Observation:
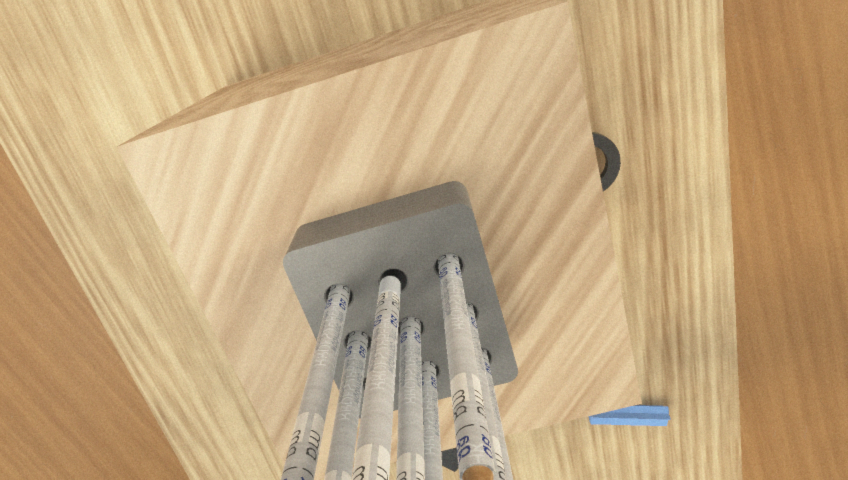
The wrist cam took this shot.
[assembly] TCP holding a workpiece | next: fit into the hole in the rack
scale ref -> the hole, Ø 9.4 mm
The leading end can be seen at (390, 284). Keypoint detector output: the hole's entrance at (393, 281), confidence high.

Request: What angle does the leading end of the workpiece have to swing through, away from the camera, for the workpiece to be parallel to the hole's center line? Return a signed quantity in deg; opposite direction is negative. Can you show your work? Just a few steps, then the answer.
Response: Leading end at (390, 284)
50 mm back along its center line: (381, 367)
If it were straight, that would be at (384, 379)
The difference has a component of 11.2 px closer to the camera
At about 3.21 px/mm, that's 11.2 / 3.21 = 3.5 mm
Its back end leans asin(3.5 / 50) = 4° that way, so its leading end points farther from the camera
Answer: -4
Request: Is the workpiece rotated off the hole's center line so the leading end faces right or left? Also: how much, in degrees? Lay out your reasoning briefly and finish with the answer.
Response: Leading end at (390, 284)
50 mm back along its center line: (381, 367)
If it were straight, that would be at (384, 379)
The difference has a component of 2.8 px left
At about 3.93 px/mm, that's 2.8 / 3.93 = 0.7 mm
Its back end leans asin(0.7 / 50) = 1° that way, so its leading end points right
Answer: right, 1°
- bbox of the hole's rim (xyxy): [379, 269, 407, 293]
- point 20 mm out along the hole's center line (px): (391, 313)
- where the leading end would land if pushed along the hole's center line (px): (390, 281)
